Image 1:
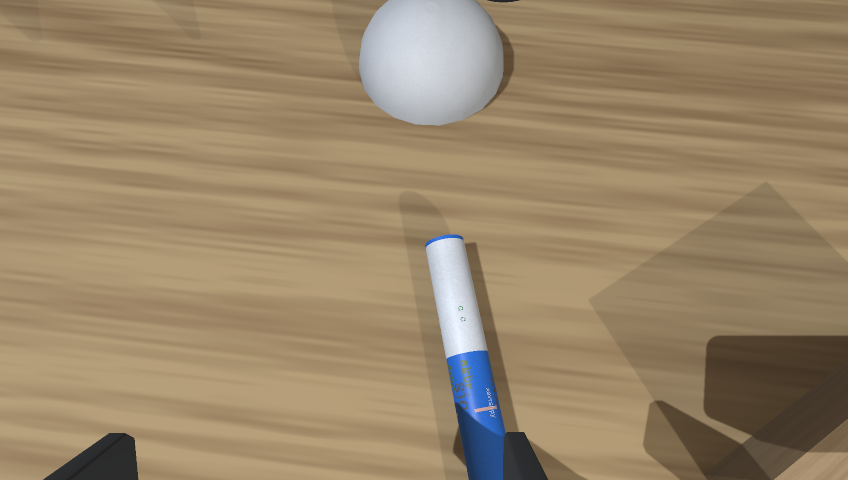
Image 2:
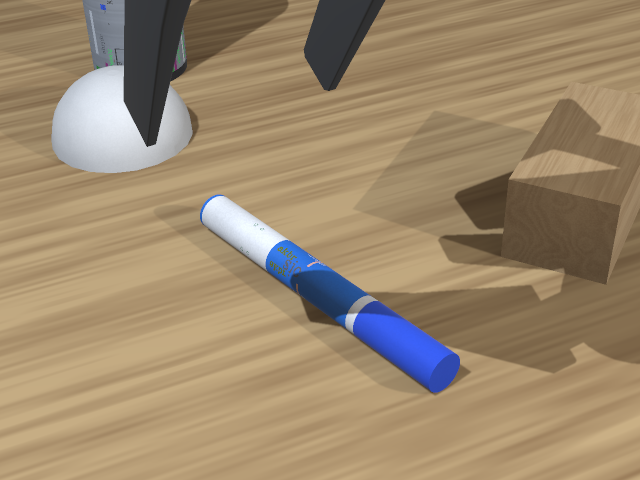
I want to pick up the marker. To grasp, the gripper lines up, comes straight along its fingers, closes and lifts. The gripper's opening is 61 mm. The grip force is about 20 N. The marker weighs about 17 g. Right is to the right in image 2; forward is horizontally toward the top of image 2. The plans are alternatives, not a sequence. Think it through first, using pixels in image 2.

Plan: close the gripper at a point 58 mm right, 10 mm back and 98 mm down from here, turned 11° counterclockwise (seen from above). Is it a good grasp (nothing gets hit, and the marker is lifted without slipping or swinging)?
Open fingertips: (348, 385) and (464, 308)
Their height above the table: 10 mm
Way in: clear.
The fingers overlap it by 12 mm from their tips.
Width at the pads: 15 mm
Once gripped, the pads press on it head-on.
Weight: about 17 g
Center of mass: (317, 283)
The pads can hold that.
Answer: Yes.

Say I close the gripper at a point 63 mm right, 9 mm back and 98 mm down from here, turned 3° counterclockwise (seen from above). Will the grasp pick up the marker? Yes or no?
Open fingertips: (353, 375) and (482, 310)
Their height above the table: 11 mm
Way in: clear.
The fingers overlap it by 11 mm from their tips.
Width at the pads: 16 mm
Once gripped, the pads press on it about 10° from head-on.
Weight: about 17 g
Center of mass: (317, 283)
The pads can hold that.
Answer: Yes

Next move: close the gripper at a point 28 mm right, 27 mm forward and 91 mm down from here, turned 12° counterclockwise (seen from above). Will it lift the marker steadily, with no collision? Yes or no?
Open fingertips: (266, 304) and (380, 237)
Their height above the table: 18 mm
Way in: clear.
The fingers overlap it by 3 mm from their tips.
They meet a corner or a slope.
That's too steep for friction to hold.
Answer: No

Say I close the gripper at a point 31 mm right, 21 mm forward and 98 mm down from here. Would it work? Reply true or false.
Open fingertips: (266, 319) and (398, 266)
Their height above the table: 10 mm
Way in: clear.
The fingers overlap it by 12 mm from their tips.
Width at the pads: 16 mm
Once gripped, the pads press on it about 10° from head-on.
Weight: about 17 g
Center of mass: (317, 283)
The pads can hold that.
Answer: true

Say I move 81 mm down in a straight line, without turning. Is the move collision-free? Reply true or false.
Path of the gripper's tip: (232, 97) to (248, 294)
Height above the table: 109 mm to 27 mm
Nothing is in the way.
Answer: true

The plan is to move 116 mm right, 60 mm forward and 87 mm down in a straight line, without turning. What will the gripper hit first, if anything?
Path of the gripper's tip: (232, 97) to (536, 210)
Height above the table: 109 mm to 21 mm
After 118 mm, a finger hits the wooden block at (545, 179).
Answer: The wooden block
